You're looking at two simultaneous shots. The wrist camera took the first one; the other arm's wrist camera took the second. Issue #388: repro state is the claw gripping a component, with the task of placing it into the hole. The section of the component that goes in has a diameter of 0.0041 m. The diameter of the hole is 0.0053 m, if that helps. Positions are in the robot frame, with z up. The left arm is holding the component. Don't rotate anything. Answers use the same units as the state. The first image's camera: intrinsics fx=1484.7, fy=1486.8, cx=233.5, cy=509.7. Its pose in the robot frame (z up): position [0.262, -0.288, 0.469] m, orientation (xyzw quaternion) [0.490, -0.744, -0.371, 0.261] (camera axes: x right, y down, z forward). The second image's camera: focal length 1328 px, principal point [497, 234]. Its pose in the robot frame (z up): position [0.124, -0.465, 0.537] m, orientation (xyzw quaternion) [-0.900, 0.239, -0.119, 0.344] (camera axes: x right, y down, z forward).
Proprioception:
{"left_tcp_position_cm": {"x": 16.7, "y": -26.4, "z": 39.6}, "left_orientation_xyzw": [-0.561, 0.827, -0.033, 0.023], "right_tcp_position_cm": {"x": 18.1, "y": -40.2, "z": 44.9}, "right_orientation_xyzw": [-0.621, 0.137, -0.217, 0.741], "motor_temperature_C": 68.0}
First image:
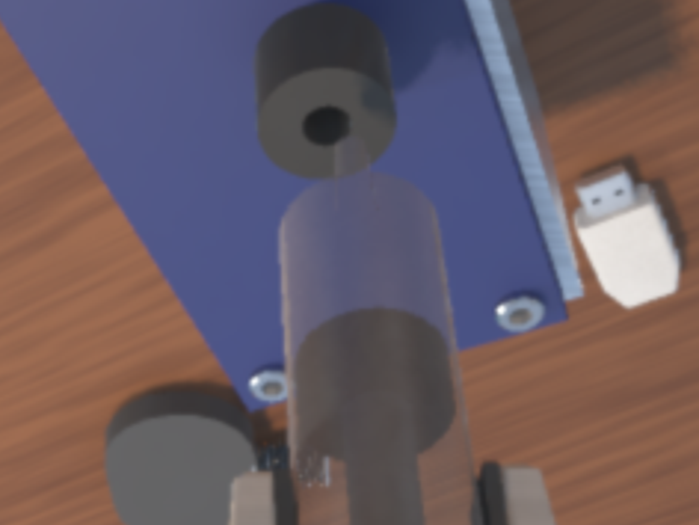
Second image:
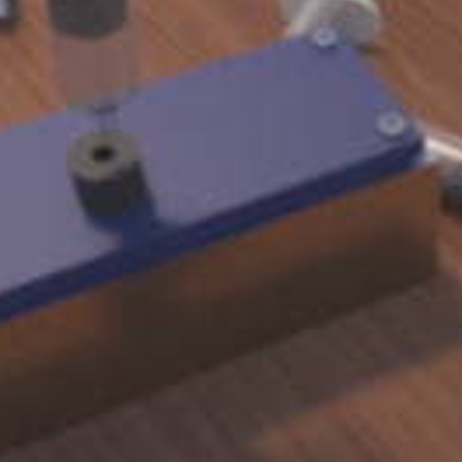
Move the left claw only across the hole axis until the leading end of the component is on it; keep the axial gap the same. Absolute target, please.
{"x": 16.6, "y": -26.1, "z": 39.6}
